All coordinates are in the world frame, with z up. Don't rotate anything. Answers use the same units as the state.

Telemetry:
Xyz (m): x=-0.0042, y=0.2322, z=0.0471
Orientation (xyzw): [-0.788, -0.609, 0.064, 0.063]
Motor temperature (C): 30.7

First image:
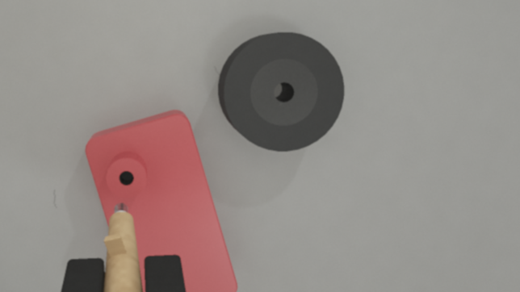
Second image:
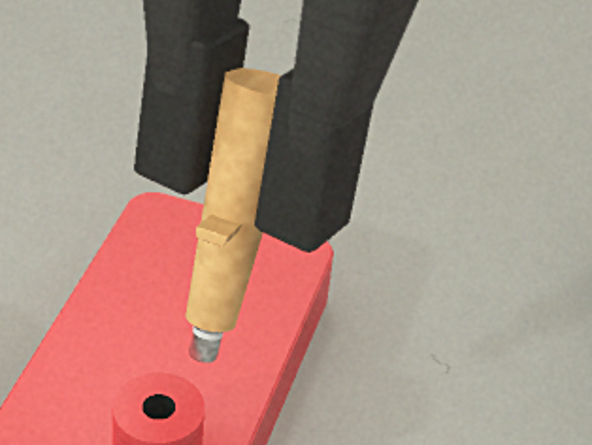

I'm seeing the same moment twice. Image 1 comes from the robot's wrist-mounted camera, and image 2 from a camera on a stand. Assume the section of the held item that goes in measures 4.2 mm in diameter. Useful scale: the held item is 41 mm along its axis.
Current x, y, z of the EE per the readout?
x=-0.0042, y=0.2322, z=0.0471
